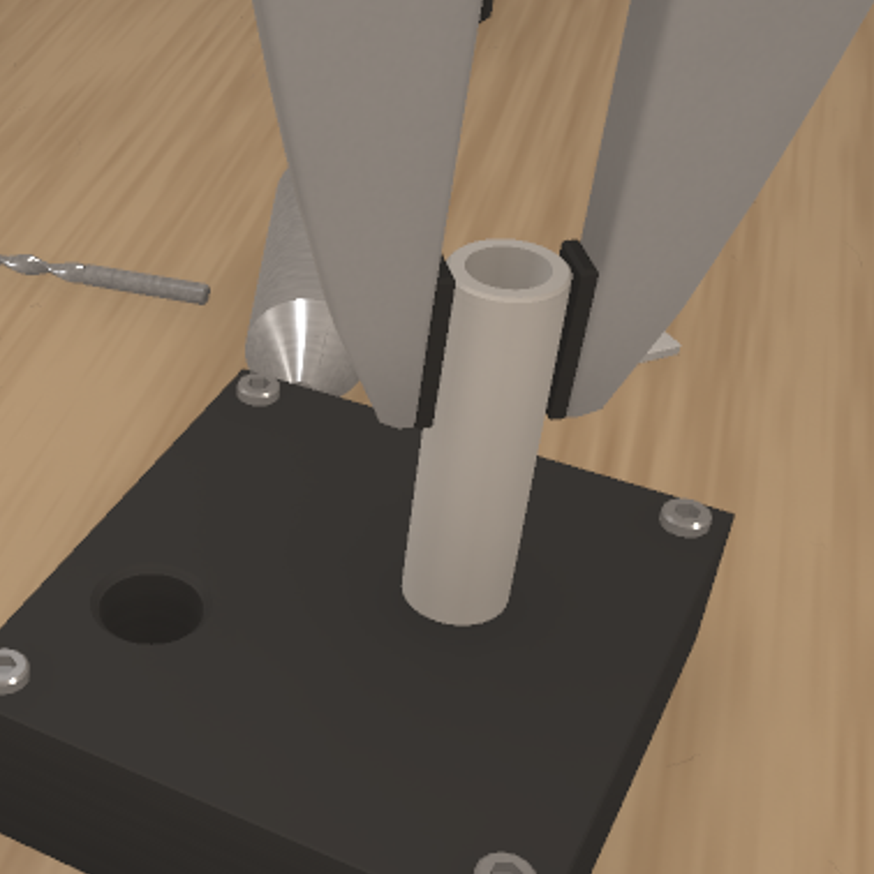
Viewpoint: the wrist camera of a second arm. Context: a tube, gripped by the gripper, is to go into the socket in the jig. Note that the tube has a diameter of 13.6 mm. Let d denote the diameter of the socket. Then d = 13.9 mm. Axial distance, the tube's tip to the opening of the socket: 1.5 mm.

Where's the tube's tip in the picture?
(454, 589)
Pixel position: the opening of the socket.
(151, 602)
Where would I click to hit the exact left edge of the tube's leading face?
(401, 585)
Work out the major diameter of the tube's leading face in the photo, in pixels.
107
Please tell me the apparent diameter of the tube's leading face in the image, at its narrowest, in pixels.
68
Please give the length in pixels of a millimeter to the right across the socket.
7.6
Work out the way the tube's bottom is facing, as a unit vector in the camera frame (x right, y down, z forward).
[0.04, 0.76, 0.65]
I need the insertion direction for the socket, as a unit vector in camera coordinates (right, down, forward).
[0.04, 0.76, 0.65]
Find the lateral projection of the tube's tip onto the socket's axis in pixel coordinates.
(151, 593)
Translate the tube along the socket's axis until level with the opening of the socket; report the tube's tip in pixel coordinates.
(453, 598)
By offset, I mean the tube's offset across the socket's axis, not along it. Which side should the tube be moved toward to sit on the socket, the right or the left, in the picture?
left
